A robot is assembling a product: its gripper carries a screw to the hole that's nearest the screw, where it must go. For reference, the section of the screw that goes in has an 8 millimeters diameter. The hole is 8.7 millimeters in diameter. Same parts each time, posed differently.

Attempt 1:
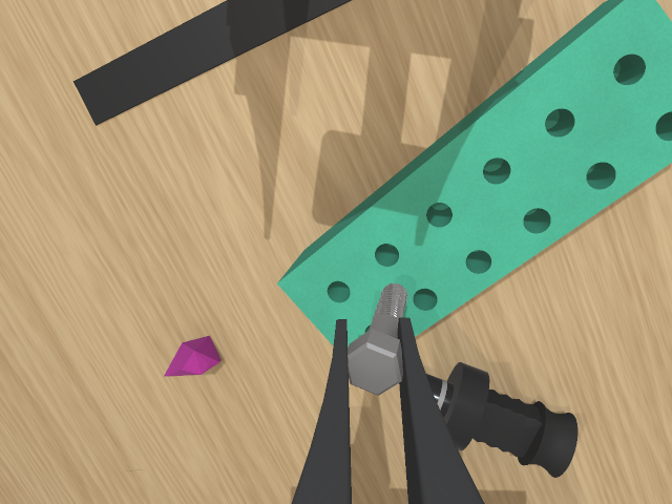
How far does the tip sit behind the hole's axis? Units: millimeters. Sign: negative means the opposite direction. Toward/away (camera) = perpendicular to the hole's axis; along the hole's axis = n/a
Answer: 1.0

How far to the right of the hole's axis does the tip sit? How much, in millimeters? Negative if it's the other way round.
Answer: 6.0

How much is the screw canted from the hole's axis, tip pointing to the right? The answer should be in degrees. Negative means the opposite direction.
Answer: 1

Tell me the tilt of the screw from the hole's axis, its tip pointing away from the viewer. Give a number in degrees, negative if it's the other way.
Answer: -3

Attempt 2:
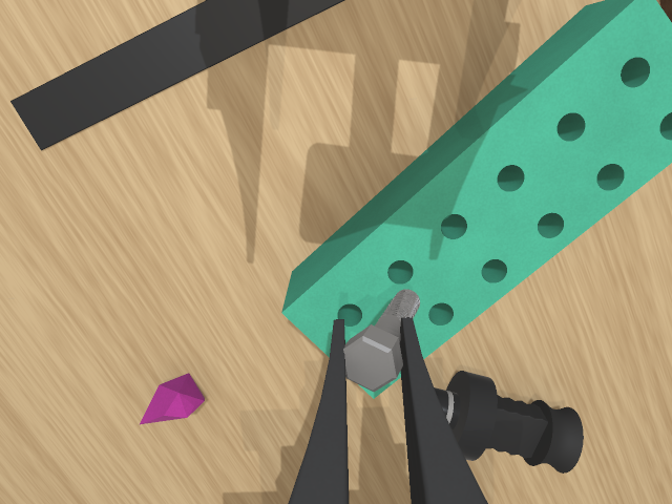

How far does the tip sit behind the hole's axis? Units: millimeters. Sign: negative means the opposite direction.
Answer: 1.3

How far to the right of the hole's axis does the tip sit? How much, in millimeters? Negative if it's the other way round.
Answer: -0.4

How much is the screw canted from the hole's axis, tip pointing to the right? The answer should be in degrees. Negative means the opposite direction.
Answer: 18

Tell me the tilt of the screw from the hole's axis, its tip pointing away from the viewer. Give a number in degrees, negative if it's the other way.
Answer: 8
